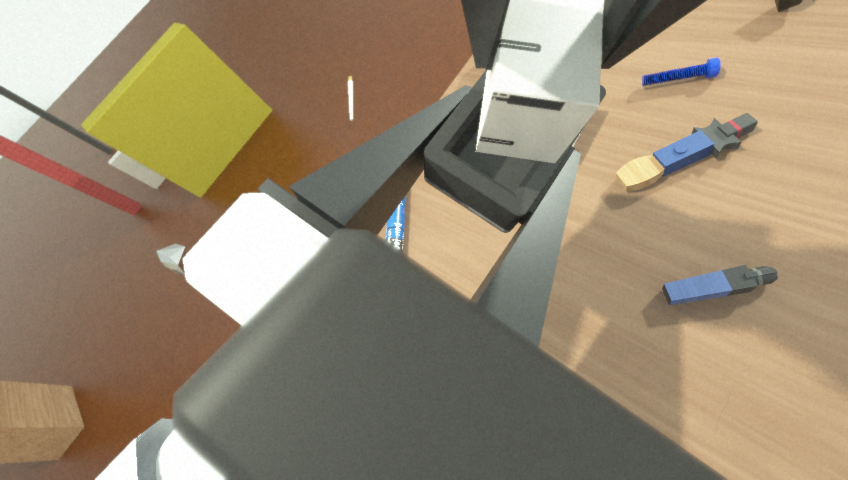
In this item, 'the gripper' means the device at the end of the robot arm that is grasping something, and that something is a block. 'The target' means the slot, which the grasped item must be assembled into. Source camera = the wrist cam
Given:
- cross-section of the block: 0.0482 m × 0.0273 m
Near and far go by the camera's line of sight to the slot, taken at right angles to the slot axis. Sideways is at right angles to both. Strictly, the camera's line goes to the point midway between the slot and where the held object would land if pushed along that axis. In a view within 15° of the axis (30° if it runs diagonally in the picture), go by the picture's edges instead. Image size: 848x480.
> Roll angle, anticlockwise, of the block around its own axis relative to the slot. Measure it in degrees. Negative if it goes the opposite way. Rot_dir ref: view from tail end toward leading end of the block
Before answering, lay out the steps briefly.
Across its leading end, its midline runs from (483, 92) to (559, 102)
Matched to the slot, that would run from (489, 78) to (554, 116)
So it's rolled about 26° anticlockwise
Final answer: 26
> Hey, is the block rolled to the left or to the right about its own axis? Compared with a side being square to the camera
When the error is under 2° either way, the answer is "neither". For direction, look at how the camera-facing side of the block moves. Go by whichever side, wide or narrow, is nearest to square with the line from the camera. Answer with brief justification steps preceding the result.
Across its leading end, its midline runs from (483, 92) to (559, 102)
Square to the camera, that would run from (486, 84) to (557, 110)
So it's rolled about 14° to the right
Final answer: Right
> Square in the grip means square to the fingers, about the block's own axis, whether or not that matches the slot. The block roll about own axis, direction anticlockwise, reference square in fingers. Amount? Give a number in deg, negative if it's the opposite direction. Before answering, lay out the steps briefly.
Across its leading end, its midline runs from (483, 92) to (559, 102)
Square in the fingers, that would run from (483, 97) to (559, 97)
So it's rolled about 9° clockwise
Final answer: -9
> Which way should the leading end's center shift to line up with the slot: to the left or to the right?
Right
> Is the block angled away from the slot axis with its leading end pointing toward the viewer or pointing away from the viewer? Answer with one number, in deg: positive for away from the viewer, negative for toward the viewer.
0
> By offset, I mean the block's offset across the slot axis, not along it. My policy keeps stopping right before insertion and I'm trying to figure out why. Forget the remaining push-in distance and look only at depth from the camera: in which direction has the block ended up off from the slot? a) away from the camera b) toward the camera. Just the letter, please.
a
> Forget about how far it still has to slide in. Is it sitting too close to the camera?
No
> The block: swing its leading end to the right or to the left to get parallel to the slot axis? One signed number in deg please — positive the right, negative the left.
0
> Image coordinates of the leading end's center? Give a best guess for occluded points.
(521, 97)
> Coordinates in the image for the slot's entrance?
(517, 120)
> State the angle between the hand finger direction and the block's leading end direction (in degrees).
1
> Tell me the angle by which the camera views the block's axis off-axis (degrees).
38
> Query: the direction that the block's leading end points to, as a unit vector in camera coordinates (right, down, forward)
[0.00, 0.24, 0.97]
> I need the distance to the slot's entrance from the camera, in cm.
15.2 cm
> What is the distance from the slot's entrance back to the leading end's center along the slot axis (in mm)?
10.8
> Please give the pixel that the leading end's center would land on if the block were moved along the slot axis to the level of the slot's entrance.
(514, 114)
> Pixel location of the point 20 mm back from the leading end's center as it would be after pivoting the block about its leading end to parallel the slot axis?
(538, 56)
